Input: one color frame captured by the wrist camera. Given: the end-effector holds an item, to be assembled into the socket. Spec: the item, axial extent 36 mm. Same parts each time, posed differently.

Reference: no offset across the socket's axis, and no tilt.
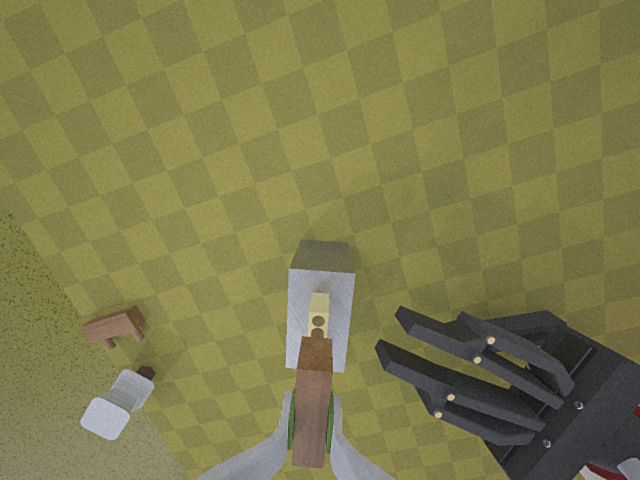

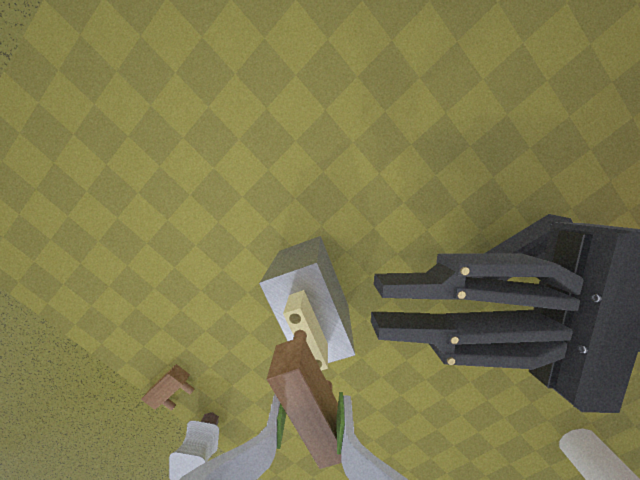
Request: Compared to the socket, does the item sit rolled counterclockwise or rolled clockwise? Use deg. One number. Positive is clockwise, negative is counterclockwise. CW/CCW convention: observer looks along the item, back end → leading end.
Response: -2

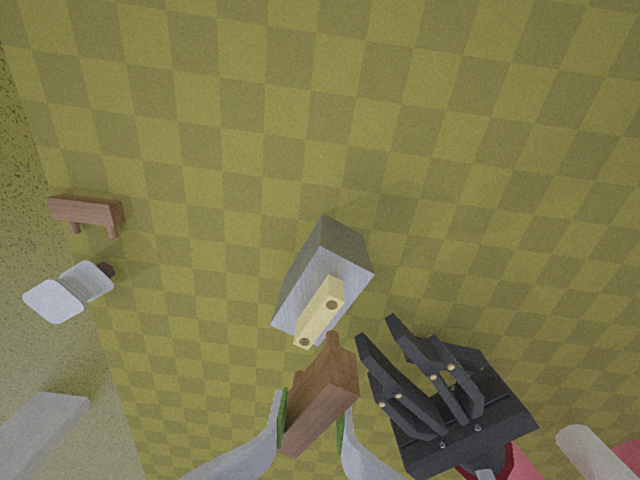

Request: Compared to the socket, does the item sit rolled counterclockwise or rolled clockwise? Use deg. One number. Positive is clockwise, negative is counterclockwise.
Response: 0

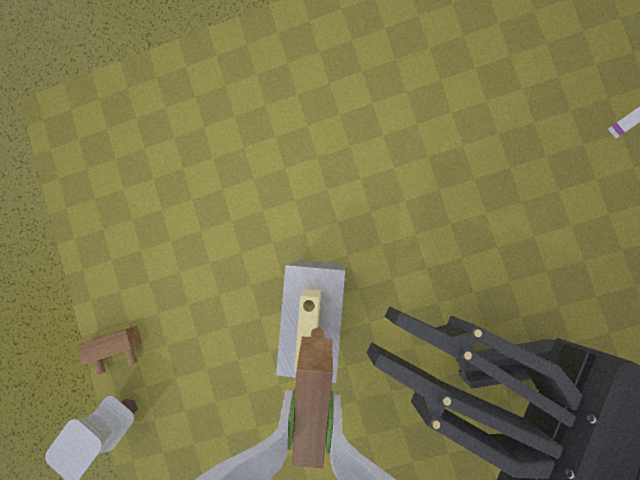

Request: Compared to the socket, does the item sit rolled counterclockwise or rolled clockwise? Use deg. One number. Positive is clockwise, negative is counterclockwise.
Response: 0

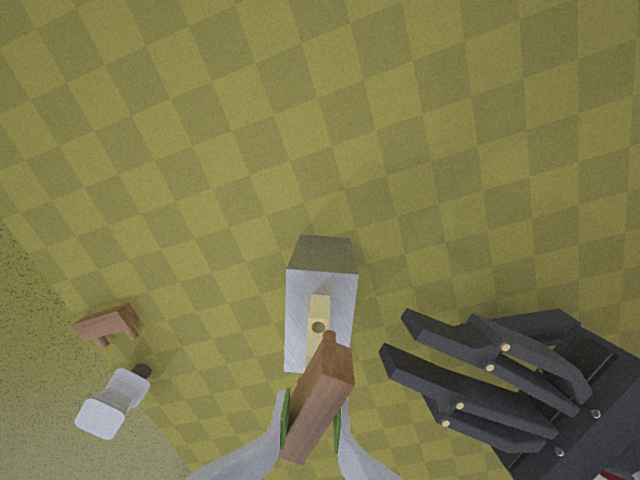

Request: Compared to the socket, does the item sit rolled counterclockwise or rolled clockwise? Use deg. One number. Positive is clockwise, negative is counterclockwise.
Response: 20

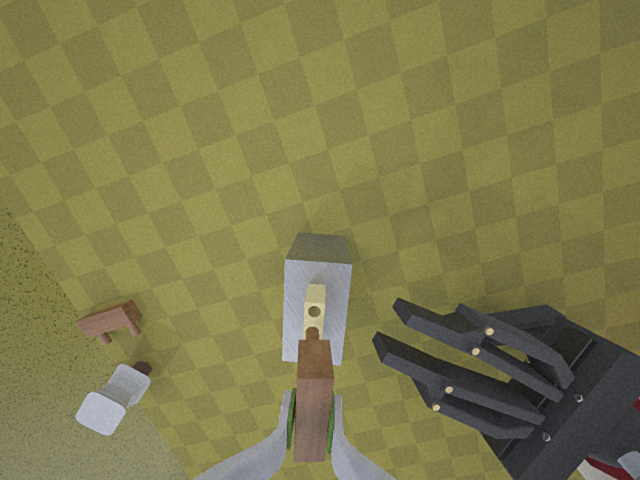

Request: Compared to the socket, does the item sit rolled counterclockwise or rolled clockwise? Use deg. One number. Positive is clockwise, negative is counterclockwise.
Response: 0
